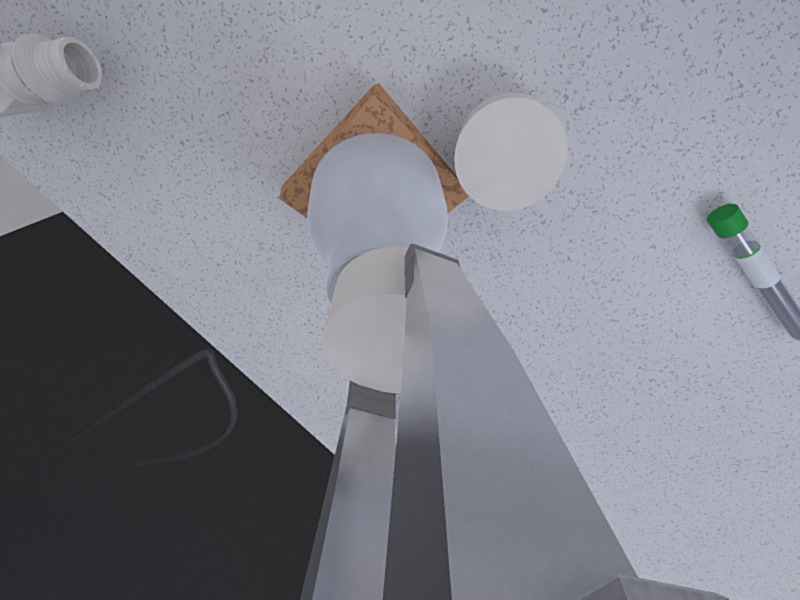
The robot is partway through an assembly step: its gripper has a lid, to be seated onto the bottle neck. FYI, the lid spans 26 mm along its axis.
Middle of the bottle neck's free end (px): (382, 292)
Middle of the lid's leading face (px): (398, 299)
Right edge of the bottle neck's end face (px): (434, 288)
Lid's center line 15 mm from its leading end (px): (396, 327)
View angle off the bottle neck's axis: 43.9 deg
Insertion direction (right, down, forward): [-0.07, -0.70, 0.71]
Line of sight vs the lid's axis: 41.5 deg
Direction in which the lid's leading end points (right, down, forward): [0.05, -0.66, 0.75]
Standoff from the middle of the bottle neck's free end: 9.3 mm
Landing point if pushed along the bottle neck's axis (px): (397, 283)
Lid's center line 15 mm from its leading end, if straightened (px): (401, 328)
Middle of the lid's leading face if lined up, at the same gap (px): (383, 308)
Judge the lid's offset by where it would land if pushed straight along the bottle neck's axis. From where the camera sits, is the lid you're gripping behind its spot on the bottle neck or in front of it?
In front
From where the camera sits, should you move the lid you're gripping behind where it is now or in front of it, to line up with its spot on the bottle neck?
Behind
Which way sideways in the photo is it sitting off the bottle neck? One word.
right
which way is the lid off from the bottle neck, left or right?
right
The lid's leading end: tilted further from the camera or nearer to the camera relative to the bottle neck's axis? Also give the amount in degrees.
3.7 deg further
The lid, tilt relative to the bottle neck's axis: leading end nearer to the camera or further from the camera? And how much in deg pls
3.7 deg further
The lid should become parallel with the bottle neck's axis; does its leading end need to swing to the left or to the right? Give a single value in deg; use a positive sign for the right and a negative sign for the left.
-6.8
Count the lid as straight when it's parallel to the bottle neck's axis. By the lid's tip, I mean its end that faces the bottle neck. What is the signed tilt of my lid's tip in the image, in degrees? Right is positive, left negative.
6.8°
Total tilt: 7.8 deg
